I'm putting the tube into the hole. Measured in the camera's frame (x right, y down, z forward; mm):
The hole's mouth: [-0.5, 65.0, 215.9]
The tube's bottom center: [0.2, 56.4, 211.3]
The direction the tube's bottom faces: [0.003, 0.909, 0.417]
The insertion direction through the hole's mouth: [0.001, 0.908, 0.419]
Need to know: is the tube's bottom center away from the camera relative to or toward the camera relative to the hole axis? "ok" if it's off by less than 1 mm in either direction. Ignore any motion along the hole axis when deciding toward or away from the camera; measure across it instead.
ok
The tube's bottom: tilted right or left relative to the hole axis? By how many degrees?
0°
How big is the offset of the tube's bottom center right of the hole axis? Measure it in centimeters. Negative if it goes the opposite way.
+0.06
